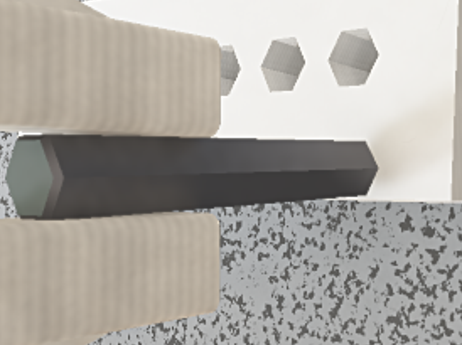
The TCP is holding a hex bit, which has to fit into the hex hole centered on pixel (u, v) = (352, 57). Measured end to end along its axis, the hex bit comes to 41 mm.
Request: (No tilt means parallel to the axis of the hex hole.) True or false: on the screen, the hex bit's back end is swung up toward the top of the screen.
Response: False
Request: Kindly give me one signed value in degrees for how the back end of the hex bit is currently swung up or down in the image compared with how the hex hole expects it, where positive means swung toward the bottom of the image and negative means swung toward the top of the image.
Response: +5°
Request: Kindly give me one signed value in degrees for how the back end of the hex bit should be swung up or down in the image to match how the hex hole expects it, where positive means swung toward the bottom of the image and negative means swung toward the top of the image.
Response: -5°
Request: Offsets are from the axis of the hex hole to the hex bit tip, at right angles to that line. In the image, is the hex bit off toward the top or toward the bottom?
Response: Bottom
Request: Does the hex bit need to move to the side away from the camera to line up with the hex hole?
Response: Yes
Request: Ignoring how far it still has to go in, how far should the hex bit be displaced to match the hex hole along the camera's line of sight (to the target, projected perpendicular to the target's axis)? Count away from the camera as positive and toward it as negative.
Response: +6 mm
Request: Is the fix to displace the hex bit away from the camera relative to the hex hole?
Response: Yes
